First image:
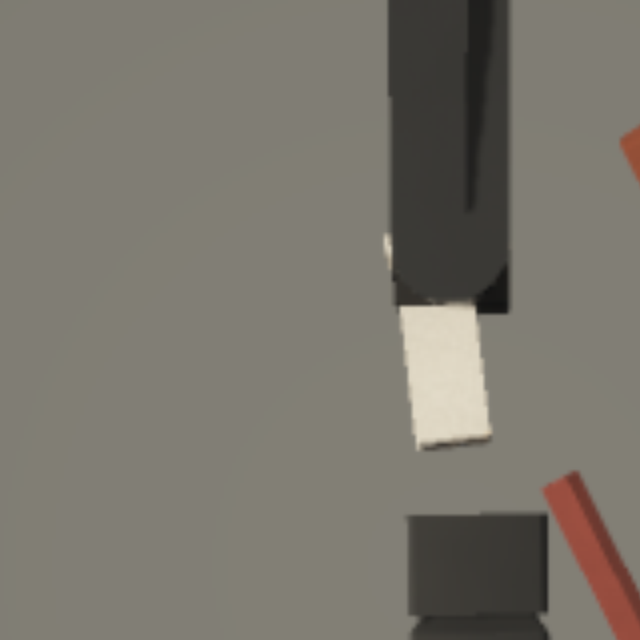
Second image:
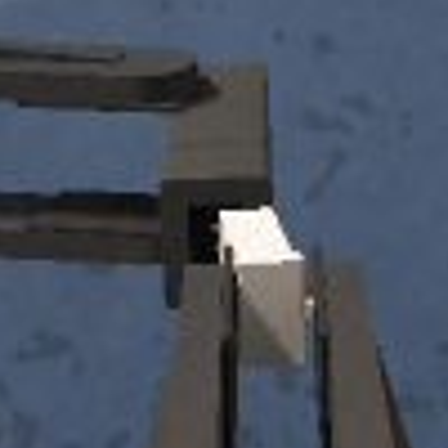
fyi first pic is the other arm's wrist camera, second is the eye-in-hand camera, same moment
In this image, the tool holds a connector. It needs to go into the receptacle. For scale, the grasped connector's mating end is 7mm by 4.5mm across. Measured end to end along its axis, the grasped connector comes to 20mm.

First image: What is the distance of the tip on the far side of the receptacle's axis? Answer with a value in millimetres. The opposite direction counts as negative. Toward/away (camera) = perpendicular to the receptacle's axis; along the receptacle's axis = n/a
+3

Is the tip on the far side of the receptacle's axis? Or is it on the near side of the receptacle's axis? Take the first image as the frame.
far side

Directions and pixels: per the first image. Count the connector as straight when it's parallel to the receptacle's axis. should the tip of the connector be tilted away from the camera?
yes

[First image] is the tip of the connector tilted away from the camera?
no
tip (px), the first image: [454, 444]
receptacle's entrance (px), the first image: [476, 514]
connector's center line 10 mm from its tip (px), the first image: [441, 340]
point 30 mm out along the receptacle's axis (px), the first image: [471, 190]
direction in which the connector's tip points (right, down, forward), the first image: [0.12, 0.99, -0.09]
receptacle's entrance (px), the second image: [217, 243]
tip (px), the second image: [246, 248]
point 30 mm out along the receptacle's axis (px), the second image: [209, 384]
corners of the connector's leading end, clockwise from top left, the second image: [220, 210], [271, 207], [273, 284], [222, 288]
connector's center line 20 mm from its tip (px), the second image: [271, 314]
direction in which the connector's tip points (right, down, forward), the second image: [-0.11, -0.14, 0.98]
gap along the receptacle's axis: 7 mm
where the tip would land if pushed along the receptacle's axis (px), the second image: [247, 221]
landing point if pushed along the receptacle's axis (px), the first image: [455, 515]
